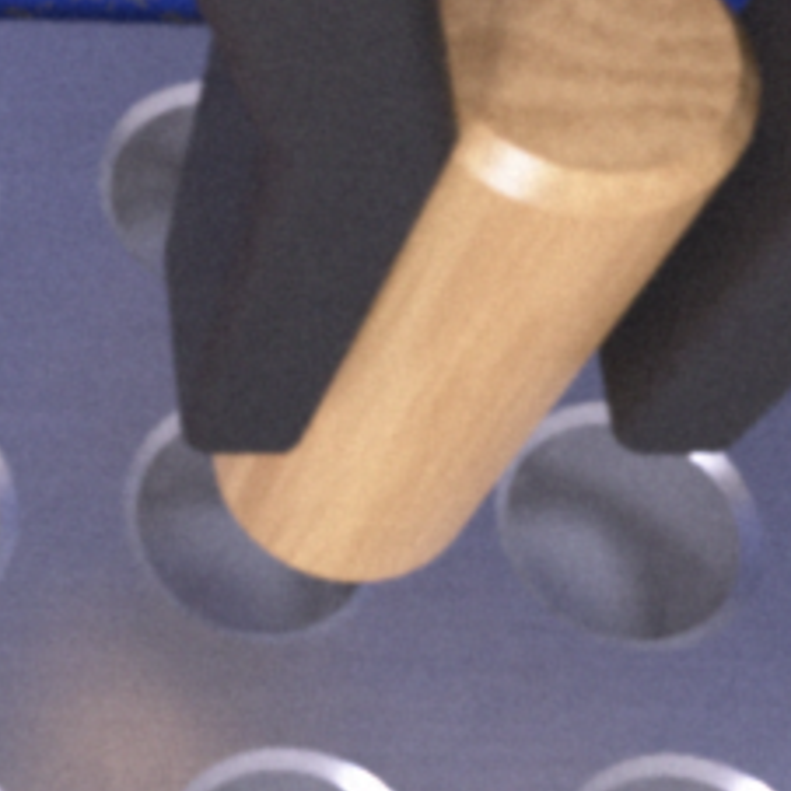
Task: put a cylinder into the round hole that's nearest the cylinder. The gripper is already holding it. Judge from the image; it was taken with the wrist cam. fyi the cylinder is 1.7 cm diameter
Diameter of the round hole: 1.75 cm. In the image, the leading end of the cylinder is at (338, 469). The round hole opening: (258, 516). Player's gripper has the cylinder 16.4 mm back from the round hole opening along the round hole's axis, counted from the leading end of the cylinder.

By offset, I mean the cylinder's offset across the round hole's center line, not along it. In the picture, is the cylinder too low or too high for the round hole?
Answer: It's too low in the picture.

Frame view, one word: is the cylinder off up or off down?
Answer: down

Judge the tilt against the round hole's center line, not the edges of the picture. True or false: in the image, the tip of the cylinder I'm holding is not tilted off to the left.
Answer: True

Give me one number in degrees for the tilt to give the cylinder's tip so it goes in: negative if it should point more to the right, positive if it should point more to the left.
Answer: +3°
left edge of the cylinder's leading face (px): (231, 469)
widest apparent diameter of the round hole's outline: 244 px
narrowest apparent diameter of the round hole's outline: 211 px
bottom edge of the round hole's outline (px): (270, 628)
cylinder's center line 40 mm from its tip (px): (530, 143)
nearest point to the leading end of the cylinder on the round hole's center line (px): (323, 419)
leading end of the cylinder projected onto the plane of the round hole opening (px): (272, 562)
